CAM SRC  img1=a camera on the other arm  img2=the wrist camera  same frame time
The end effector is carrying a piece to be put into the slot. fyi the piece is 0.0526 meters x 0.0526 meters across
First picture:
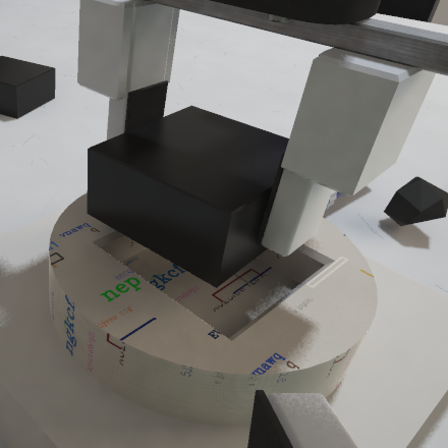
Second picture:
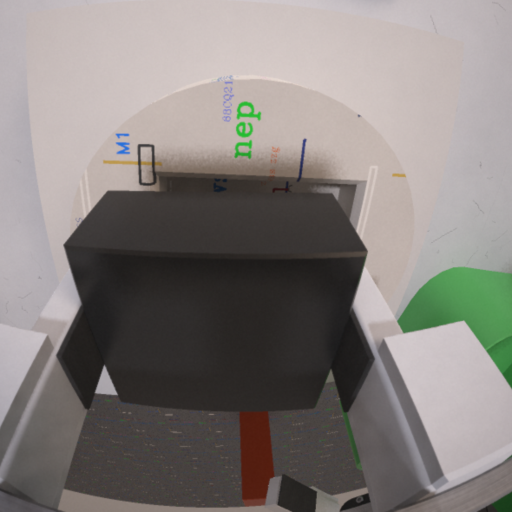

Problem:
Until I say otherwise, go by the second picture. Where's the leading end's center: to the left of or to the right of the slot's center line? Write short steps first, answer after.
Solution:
Leading end at (219, 281), slot at (253, 269)
Gap along the axis ≈ 7.9 mm
Pushed straight in, it lands at (219, 264)
Its miss has a component of 33.5 px to the left
Scale that way ≈ 3.48 px/mm
Offset = 33.5 / 3.48 = 9.6 mm
Final answer: Left
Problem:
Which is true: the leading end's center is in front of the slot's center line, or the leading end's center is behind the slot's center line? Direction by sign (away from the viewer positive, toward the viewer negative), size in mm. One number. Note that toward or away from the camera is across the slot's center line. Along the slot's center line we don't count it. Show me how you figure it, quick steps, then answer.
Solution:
The second picture: leading end at (219, 281), slot at (253, 269)
The first picture: leading end at (196, 217), slot at (212, 251)
Let g be the gap along the axis, d the offset away from the second picture's camera, and s the offset to the right in the second picture
s ≈ -9.6 mm
In the second picture it looks 2.1 mm out along the axis: 0.6 g + 0.8 d + 0.07 s = 2.1
In the first picture it looks 10.1 mm out along the axis: 0.82 g - 0.52 d - 0.24 s = 10.1
Solving: g = 7.9 mm, d = -2.5 mm
Final answer: -2.5
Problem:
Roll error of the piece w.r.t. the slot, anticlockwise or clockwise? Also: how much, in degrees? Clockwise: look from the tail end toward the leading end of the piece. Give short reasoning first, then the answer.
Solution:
Across its leading end, its midline runs from (126, 276) to (314, 280)
Matched to the slot, that would run from (125, 273) to (313, 283)
So it's rolled about 3° anticlockwise
Final answer: Anticlockwise, 3°
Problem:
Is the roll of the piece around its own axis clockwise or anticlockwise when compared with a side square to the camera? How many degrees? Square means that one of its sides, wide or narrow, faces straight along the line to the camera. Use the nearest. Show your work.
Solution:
Across its leading end, its midline runs from (126, 276) to (314, 280)
Square to the camera, that would run from (125, 272) to (313, 284)
So it's rolled about 4° anticlockwise
Final answer: Anticlockwise, 4°
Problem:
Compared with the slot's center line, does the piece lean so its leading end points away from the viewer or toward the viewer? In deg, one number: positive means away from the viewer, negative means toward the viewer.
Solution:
-1
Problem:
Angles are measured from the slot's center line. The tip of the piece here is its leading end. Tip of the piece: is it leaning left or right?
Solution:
Right.
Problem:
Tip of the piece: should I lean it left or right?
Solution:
Left.
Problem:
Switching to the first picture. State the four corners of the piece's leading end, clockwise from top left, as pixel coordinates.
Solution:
(89, 215), (183, 167), (304, 219), (215, 287)
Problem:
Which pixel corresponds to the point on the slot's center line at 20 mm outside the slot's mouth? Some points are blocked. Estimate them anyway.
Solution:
(225, 200)
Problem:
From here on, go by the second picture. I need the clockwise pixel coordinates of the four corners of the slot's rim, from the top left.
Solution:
(157, 178), (359, 187), (322, 329), (166, 327)
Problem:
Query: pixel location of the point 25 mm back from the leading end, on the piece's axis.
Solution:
(214, 355)
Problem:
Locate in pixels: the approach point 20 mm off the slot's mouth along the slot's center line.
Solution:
(259, 317)
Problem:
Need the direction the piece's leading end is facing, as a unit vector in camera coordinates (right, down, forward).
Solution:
[0.03, -0.38, 0.92]
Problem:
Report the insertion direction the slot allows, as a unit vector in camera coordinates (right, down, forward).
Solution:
[0.00, -0.36, 0.93]
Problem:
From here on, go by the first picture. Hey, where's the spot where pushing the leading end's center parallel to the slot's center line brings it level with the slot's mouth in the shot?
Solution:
(192, 236)
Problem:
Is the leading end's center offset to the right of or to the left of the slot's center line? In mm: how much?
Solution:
Left, 7.6 mm
